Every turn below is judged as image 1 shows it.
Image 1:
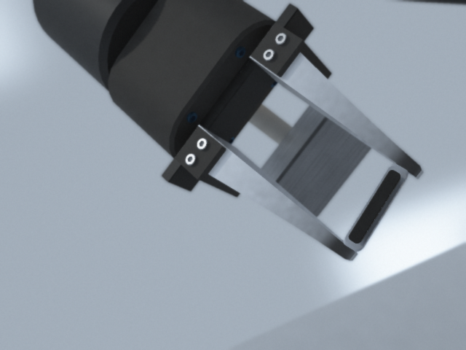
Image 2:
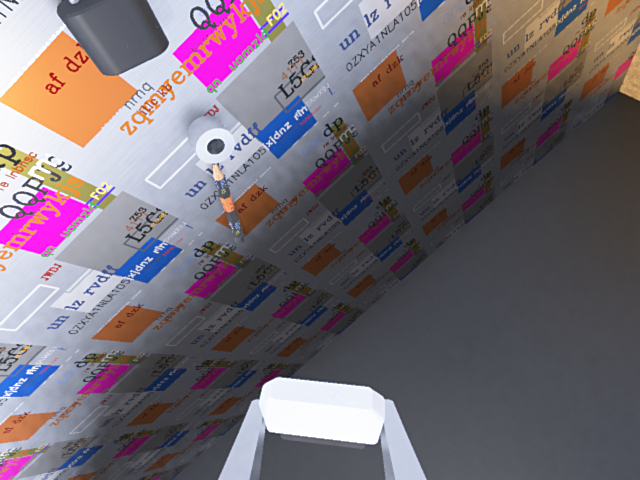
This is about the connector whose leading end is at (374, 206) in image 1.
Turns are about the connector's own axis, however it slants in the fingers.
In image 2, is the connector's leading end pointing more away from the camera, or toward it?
Away
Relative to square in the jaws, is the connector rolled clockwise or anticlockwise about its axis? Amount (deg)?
Anticlockwise, 6°
